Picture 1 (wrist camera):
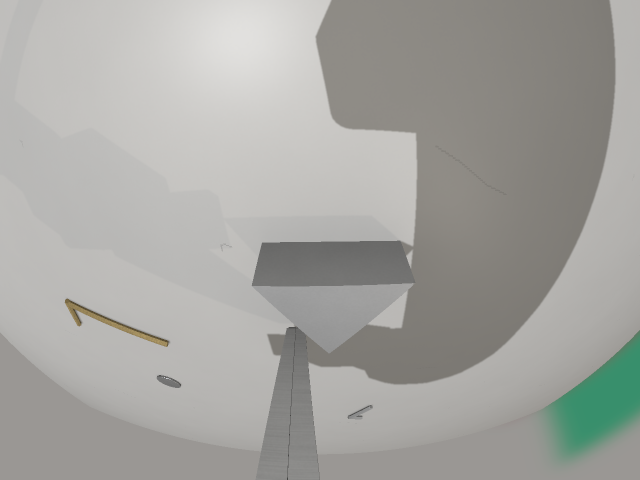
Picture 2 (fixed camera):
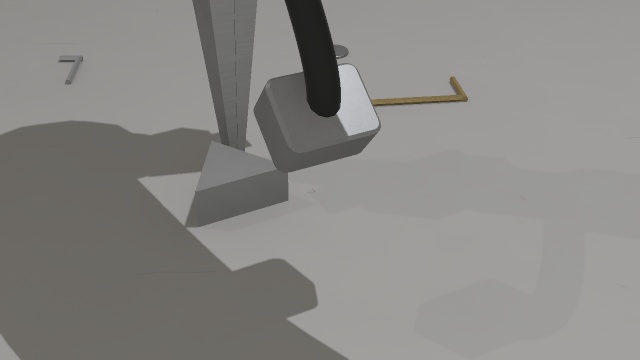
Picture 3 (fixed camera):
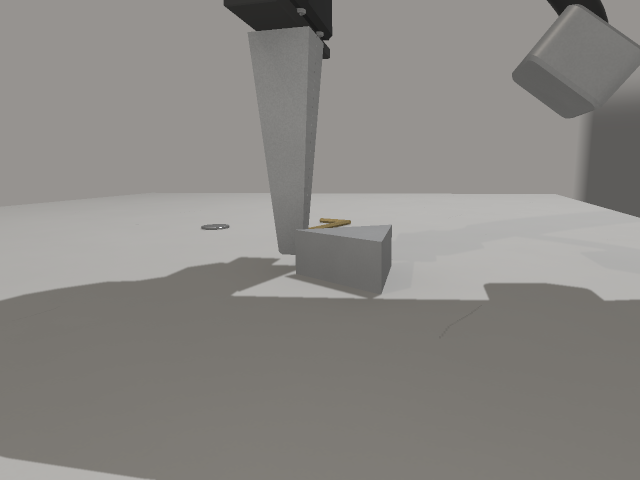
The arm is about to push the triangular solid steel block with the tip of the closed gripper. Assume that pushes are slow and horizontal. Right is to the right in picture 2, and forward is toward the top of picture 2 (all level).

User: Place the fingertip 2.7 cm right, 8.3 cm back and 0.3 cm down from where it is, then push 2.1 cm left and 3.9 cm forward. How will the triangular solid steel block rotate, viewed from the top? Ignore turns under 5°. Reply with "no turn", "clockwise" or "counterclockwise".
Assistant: no turn
